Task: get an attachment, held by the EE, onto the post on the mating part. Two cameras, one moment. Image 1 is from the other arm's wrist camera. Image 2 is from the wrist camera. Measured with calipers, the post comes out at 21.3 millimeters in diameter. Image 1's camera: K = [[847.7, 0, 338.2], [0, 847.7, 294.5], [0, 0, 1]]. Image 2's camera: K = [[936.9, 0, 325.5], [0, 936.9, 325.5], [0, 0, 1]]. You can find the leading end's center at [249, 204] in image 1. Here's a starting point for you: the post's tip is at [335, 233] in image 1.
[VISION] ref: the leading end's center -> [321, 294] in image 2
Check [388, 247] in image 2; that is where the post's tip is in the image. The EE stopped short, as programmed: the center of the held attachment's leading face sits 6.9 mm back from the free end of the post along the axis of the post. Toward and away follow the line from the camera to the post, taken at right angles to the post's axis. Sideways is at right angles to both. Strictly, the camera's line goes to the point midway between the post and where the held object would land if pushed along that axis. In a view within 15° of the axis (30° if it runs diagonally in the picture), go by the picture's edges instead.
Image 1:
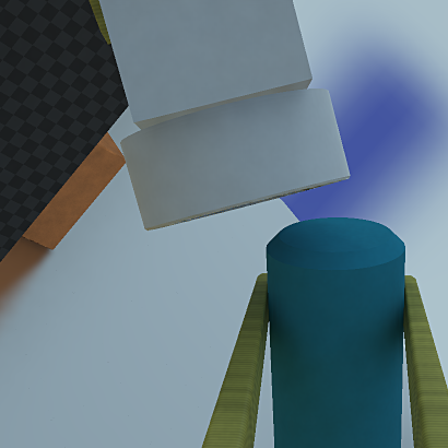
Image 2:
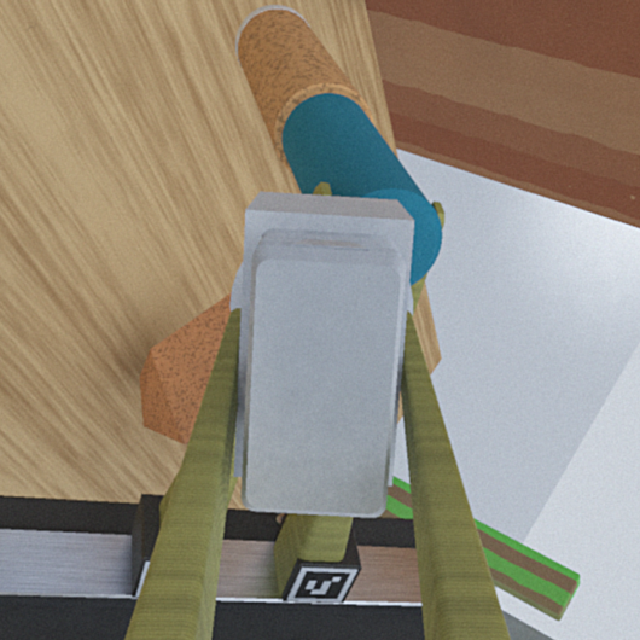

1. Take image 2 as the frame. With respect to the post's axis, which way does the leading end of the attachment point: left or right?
right
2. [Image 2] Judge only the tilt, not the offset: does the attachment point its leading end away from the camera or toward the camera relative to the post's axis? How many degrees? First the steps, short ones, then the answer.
Leading end at [321, 294]
50 mm back along its center line: [321, 371]
If it were straight, that would be at [391, 475]
The difference has a component of 108.4 px toward the camera
At about 6.27 px/mm, that's 108.4 / 6.27 = 17.3 mm
Its back end leans asin(17.3 / 50) = 20° that way, so its leading end points away from the camera
Answer: 20° away
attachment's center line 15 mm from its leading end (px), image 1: [220, 99]
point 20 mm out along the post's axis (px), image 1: [334, 100]
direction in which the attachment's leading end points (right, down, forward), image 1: [0.25, 0.96, 0.12]
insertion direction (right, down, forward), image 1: [0.01, 0.93, 0.37]
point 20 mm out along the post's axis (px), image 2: [418, 300]
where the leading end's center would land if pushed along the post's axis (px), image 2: [314, 276]
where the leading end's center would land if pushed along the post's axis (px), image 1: [251, 250]
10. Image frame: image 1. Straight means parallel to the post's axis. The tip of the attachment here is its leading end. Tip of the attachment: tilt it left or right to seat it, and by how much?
Left by 13°
